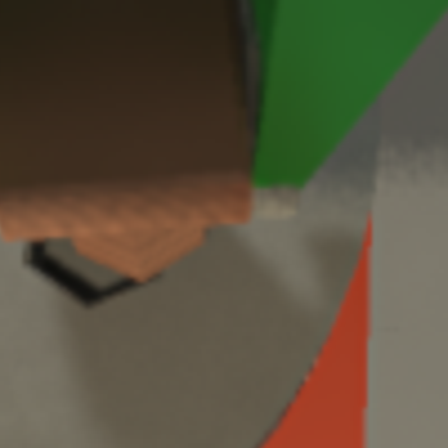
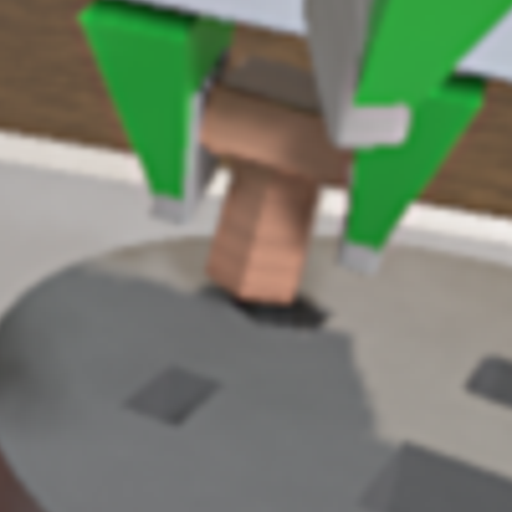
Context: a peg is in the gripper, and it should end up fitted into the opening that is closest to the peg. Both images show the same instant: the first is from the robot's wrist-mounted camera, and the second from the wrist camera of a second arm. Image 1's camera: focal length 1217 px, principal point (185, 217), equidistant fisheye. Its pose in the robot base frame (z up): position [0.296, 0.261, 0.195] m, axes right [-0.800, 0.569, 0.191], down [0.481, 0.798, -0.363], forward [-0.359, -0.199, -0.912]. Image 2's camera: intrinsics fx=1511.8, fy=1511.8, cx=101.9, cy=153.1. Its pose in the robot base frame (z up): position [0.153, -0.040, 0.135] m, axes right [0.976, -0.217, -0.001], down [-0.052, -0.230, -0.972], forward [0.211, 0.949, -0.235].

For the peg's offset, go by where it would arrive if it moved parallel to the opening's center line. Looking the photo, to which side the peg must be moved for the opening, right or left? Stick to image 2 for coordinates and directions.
Right

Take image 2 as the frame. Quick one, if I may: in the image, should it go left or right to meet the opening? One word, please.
right

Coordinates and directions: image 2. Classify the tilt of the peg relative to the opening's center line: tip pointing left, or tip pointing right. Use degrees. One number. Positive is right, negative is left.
-3

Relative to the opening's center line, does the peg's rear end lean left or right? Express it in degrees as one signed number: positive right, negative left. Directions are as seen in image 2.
3

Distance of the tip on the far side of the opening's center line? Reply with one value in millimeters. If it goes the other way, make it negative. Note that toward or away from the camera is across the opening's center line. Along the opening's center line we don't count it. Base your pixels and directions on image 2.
0.4

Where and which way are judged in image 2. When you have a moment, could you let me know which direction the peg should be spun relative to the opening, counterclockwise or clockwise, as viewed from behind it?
Clockwise

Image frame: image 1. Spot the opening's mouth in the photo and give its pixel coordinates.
(95, 233)

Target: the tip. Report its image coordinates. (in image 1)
(138, 216)

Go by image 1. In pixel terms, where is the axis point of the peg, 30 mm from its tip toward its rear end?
(119, 114)

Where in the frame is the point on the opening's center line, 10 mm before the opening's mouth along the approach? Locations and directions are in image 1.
(92, 205)

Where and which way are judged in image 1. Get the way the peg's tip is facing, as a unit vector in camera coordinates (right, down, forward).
[0.04, 0.39, 0.92]

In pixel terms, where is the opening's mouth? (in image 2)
(279, 306)

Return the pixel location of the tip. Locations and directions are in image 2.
(252, 280)

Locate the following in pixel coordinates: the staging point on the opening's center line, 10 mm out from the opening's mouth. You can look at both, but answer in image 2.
(289, 258)

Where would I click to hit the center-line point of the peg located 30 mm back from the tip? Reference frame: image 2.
(289, 136)

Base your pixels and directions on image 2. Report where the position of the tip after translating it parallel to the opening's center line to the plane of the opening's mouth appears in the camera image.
(248, 299)

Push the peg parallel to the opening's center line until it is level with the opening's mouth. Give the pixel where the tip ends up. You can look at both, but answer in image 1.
(138, 226)

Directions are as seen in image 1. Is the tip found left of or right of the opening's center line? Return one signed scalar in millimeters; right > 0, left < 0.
6.1

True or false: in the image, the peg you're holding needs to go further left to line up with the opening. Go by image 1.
True
